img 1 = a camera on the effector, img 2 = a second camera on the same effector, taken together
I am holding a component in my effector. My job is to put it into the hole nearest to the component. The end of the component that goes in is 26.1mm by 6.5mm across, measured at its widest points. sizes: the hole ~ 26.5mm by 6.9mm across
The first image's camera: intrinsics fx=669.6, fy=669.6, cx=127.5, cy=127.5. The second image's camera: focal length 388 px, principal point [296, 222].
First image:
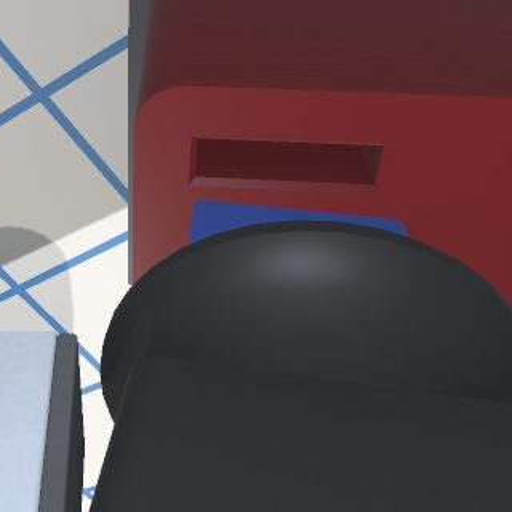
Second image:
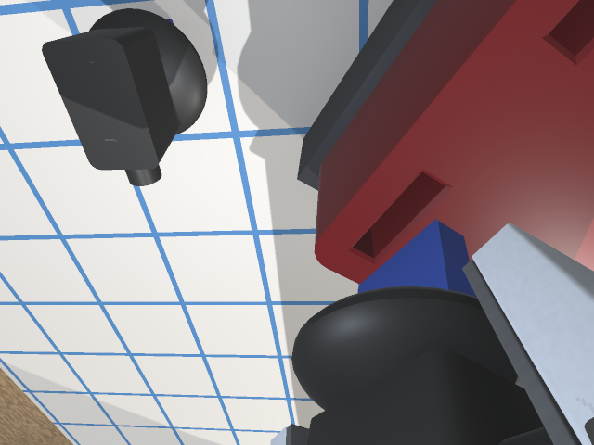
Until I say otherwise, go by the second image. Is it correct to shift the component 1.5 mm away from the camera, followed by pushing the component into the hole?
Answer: Not yet. That move goes the wrong way. Tilt the component's back end 6.3° right, pivoting on its tip. Shift the component 1.5 mm towards the camera. Then slide it straight in.

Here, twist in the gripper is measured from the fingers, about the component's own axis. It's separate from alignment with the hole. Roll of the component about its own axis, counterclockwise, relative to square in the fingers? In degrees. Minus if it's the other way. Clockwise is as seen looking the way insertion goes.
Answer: -0.5

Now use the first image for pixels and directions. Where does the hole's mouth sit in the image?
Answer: [288, 165]

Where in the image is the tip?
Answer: [293, 228]

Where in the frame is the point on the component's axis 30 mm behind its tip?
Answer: [309, 425]

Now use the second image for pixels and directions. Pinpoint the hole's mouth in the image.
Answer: [396, 221]

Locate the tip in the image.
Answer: [406, 260]

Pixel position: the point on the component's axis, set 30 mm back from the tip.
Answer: [412, 394]

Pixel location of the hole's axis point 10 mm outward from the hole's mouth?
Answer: [402, 248]

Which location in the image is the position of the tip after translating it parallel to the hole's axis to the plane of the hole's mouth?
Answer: [398, 225]

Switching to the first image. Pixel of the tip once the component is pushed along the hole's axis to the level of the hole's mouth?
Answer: [281, 172]
